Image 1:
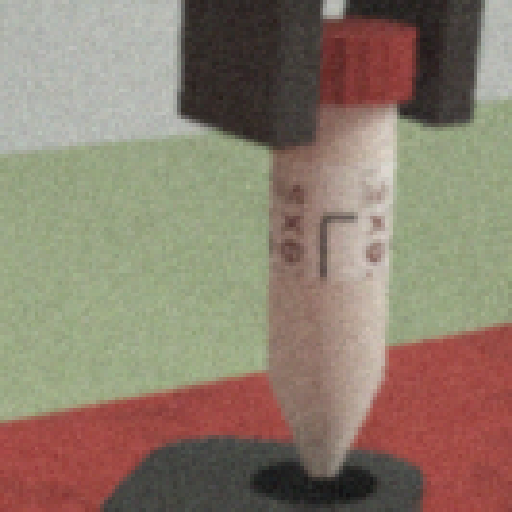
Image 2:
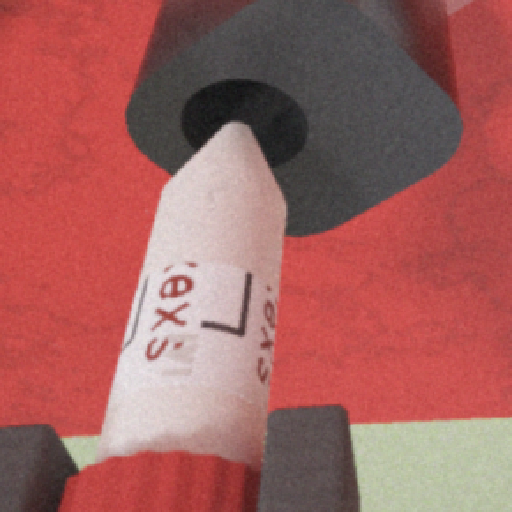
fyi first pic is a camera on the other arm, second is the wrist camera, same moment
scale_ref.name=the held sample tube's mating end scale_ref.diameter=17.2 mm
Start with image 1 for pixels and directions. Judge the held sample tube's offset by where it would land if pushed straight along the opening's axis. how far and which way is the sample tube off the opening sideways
1.0 mm right
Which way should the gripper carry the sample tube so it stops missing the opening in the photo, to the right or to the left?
It should carry it to the left.
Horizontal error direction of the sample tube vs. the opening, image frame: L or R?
R
